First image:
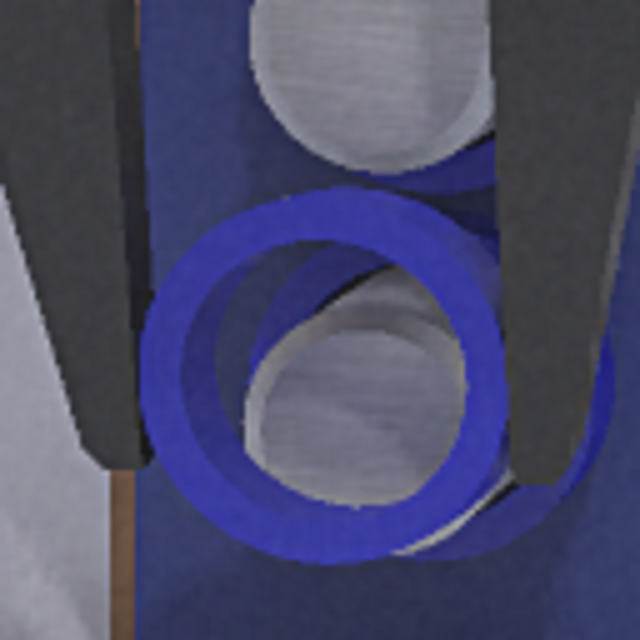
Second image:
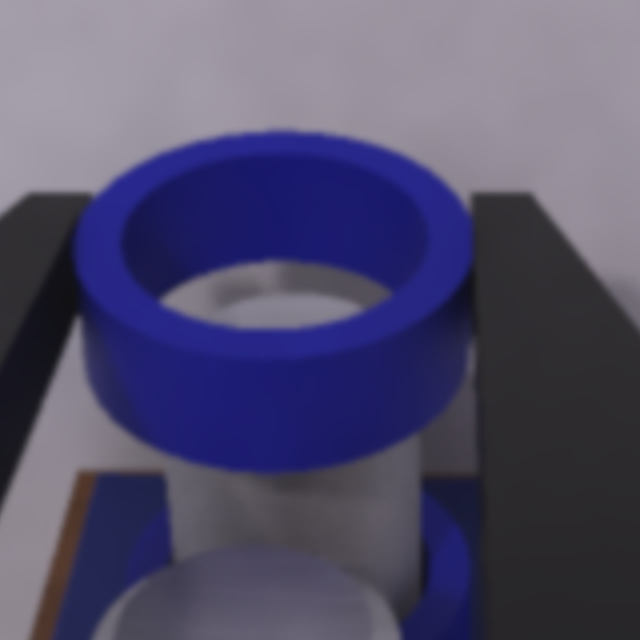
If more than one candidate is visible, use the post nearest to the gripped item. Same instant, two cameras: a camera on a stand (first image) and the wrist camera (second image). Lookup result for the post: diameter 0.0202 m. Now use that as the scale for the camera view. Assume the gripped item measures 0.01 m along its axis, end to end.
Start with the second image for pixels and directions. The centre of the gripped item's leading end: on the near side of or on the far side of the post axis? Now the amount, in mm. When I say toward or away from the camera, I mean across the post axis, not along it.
Near side, 6.1 mm
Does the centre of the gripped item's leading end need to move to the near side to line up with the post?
No
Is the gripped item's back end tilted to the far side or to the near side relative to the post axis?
Near side
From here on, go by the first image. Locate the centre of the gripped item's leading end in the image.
(355, 368)
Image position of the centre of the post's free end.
(367, 435)
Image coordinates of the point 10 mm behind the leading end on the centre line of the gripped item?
(323, 381)
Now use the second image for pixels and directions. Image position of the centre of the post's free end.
(287, 353)
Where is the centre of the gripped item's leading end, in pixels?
(278, 348)
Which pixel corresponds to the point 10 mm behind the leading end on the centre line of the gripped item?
(275, 237)
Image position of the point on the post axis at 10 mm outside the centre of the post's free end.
(282, 243)
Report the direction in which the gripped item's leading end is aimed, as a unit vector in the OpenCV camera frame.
[-0.02, 0.84, 0.54]
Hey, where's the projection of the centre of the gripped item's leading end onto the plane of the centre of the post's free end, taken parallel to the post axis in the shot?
(281, 400)
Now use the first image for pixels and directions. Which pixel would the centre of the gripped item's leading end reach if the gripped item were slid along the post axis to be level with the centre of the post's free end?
(367, 359)
